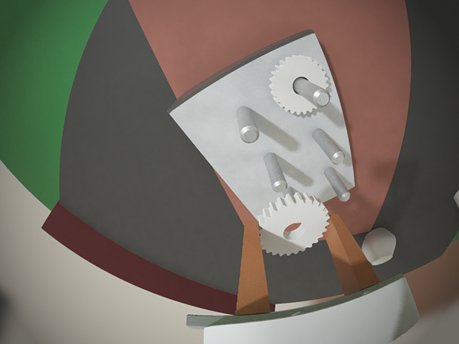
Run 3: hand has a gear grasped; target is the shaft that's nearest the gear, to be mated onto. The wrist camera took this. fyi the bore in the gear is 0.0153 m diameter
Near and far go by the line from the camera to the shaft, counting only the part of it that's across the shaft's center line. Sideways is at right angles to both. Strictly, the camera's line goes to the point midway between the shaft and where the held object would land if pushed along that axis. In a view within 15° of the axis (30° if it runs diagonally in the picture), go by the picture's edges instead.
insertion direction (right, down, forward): [-0.02, -0.61, 0.79]
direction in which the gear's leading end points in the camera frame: [-0.01, -0.44, 0.90]
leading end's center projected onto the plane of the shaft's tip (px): (280, 189)
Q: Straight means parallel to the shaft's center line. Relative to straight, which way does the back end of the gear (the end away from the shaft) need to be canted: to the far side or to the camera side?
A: Far side
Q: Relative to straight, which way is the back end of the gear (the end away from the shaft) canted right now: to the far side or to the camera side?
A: Camera side
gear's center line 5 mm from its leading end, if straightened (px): (293, 229)
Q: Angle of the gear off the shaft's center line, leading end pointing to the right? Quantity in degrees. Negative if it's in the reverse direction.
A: -4
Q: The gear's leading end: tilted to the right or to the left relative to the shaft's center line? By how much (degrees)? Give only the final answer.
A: 4° left
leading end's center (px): (291, 223)
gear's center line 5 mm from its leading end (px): (293, 228)
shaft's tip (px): (280, 188)
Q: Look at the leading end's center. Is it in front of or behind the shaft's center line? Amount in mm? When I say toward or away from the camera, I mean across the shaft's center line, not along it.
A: 1.3 mm behind
